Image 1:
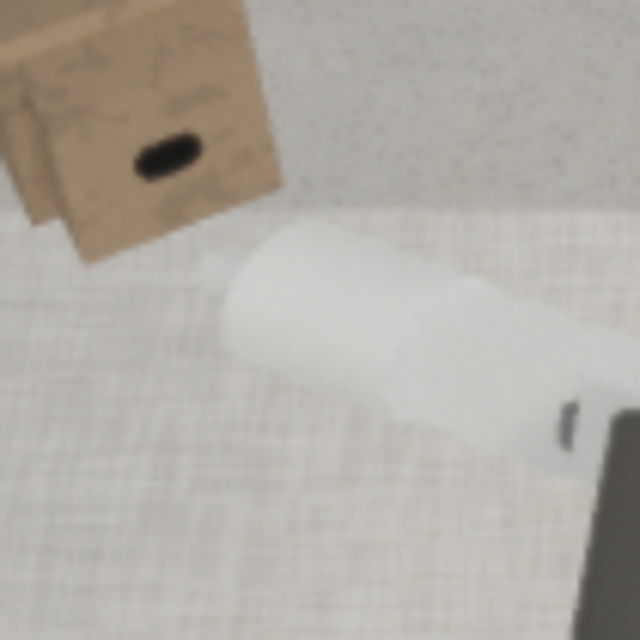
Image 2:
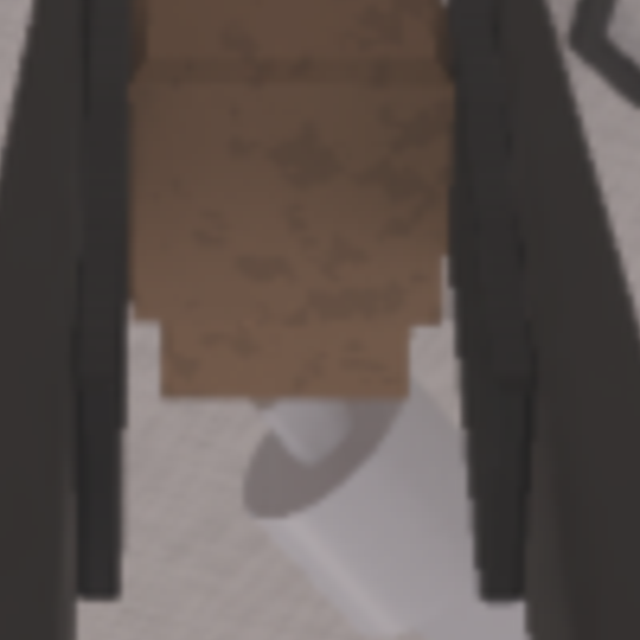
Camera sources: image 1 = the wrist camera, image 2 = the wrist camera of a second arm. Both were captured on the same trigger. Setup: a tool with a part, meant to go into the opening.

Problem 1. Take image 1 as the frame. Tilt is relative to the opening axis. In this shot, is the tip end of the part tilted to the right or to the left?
It's tilted to the left.
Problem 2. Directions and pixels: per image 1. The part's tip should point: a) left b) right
b
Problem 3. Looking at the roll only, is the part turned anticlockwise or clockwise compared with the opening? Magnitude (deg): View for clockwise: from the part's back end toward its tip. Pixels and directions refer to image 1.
27° clockwise
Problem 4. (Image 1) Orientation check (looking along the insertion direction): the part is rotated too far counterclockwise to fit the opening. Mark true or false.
False
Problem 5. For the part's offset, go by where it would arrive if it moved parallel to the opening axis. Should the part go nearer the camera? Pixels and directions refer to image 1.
Yes
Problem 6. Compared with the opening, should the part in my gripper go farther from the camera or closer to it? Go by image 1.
It should go closer to the camera.
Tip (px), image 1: (216, 265)
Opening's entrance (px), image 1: (168, 156)
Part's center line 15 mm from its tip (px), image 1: (422, 341)
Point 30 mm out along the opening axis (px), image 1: (345, 472)
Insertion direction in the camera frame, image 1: [-0.47, -0.46, 0.76]
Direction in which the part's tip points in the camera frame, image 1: [-0.88, -0.22, 0.43]
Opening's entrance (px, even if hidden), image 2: (282, 318)
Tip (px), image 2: (277, 382)
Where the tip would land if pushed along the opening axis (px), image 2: (279, 281)
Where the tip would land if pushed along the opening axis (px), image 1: (175, 190)
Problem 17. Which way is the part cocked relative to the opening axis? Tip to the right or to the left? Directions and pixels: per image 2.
Left
